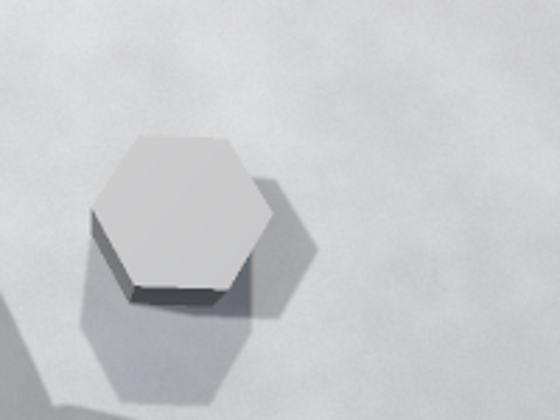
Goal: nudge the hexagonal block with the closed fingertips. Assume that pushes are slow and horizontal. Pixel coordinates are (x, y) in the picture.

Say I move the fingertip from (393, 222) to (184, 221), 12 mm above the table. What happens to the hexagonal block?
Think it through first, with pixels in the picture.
In the picture, it goes mostly left.
The center of mass is at (176, 224).
The push's line passes through the center of mass.
Pushing left, through the center of mass, slides it with almost no turn.
Answer: It slides along with almost no turn.
